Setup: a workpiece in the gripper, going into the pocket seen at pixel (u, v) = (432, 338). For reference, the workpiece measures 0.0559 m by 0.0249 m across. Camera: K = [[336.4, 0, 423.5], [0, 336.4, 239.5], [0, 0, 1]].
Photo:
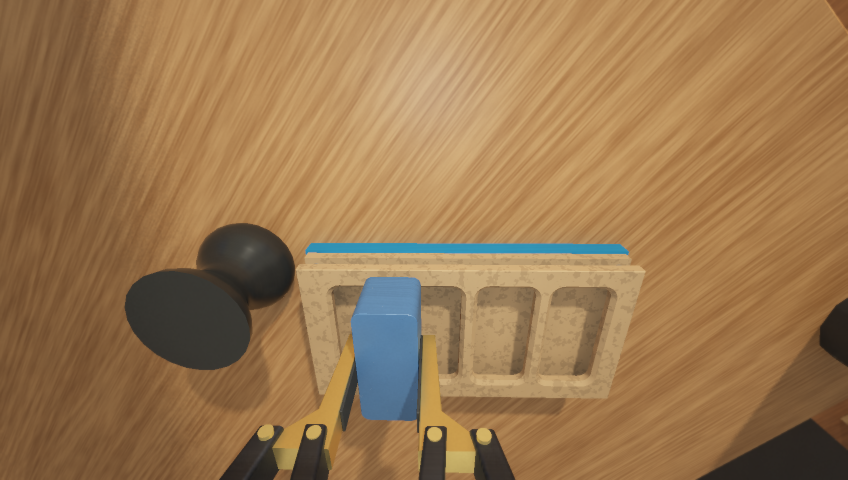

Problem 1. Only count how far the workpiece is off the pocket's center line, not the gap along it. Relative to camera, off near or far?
Near

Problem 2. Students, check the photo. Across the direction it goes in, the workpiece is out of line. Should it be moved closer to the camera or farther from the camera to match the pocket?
Farther

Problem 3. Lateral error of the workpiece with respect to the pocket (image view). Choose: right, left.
Left
